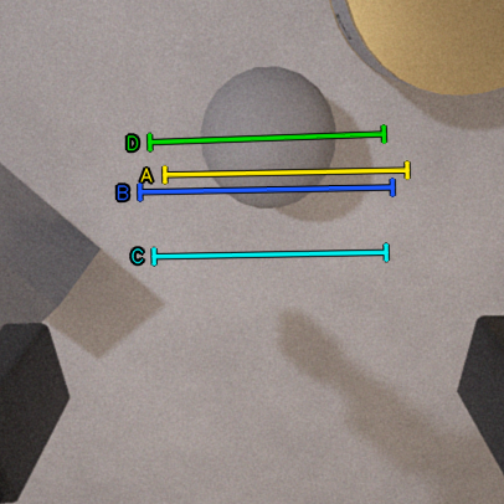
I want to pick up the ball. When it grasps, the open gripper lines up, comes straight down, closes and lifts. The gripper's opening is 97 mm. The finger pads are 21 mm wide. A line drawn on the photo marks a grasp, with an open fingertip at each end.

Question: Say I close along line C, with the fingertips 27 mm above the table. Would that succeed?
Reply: No.
